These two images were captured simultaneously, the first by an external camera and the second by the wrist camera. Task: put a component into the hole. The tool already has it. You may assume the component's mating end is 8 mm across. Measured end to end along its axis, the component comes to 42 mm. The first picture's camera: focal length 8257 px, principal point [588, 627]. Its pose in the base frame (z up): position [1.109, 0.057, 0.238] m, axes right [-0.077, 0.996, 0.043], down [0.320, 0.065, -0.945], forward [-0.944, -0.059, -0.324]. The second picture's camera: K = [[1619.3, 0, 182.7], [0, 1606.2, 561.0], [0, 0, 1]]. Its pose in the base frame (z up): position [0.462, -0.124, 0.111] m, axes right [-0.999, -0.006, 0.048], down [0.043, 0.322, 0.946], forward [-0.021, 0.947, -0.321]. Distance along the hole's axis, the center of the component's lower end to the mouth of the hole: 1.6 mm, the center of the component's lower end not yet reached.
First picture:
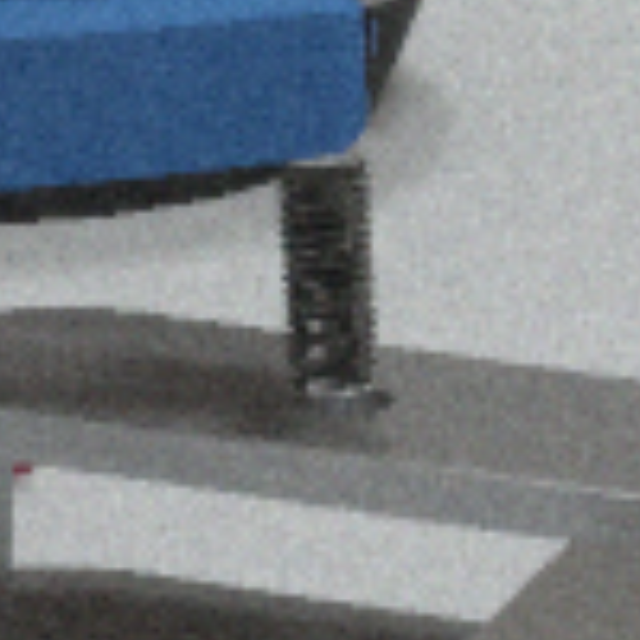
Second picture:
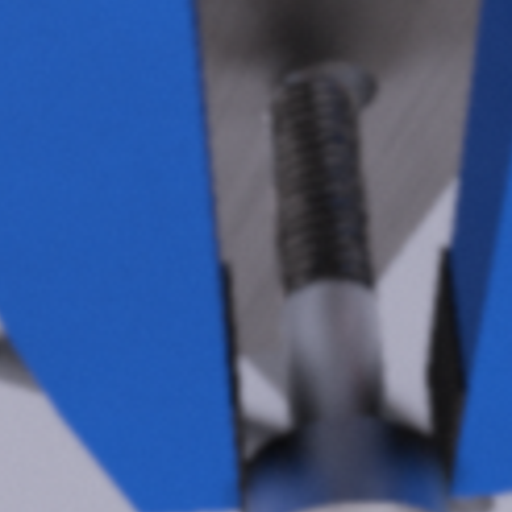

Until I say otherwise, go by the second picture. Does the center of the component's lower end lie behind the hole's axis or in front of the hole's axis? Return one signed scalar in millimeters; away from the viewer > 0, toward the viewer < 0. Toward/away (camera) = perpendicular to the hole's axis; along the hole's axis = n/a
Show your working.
The second picture: tip at [310, 105], hole at [327, 93]
The first picture: tip at [334, 384], hole at [343, 398]
Let g be the gap along the axis, d the offset away from the second picture's camera, and s the offset to the right in the second picture
s ≈ -1.5 mm
In the second picture it looks 0.9 mm out along the axis: 0.82 g + 0.57 d = 0.9
In the first picture it looks -0.8 mm across the axis (right is positive): 1.0 d - 0.04 s = -0.8
Solving: g = 1.7 mm, d = -0.9 mm
=> -0.9
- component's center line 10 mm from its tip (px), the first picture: [328, 271]
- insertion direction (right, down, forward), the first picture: [-0.04, 0.95, 0.32]
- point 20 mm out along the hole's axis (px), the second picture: [345, 301]
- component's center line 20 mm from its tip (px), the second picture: [328, 305]
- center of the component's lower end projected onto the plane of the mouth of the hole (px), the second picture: [309, 89]
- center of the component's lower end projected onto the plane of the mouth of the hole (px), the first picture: [334, 403]
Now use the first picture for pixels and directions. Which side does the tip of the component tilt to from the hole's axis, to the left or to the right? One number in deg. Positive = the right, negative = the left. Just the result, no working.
5
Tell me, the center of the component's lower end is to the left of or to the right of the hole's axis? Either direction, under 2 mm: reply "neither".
neither
